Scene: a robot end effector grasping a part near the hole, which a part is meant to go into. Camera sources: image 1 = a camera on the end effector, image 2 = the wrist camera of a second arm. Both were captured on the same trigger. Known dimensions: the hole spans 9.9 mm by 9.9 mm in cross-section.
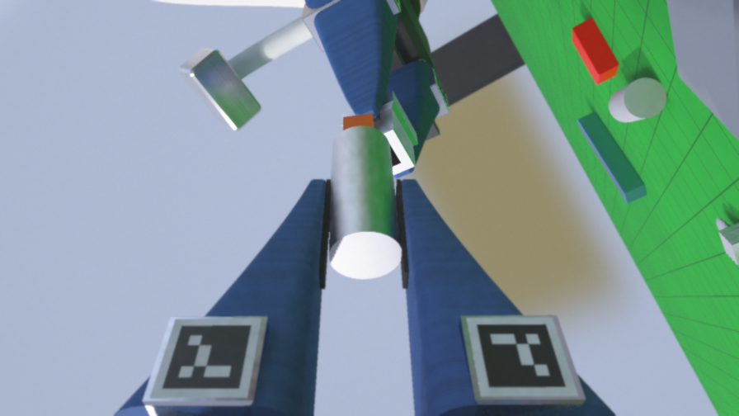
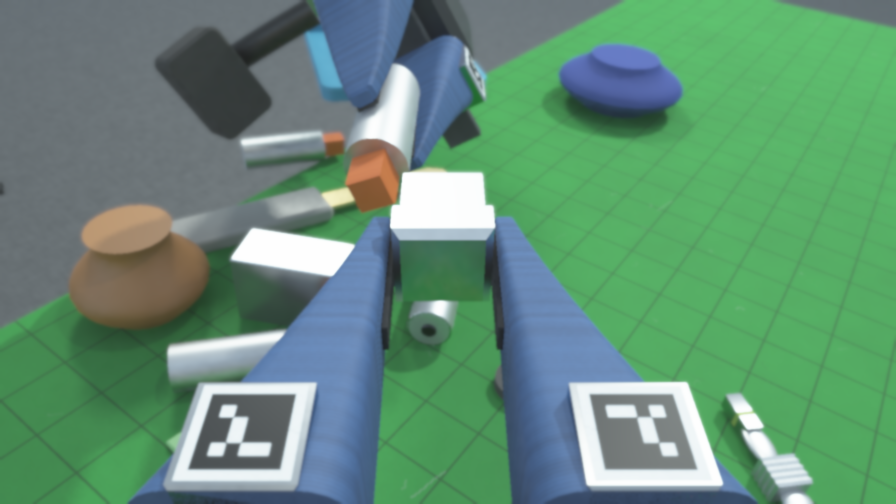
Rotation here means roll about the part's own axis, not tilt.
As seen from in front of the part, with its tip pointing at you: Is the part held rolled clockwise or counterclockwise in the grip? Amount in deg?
8 deg clockwise
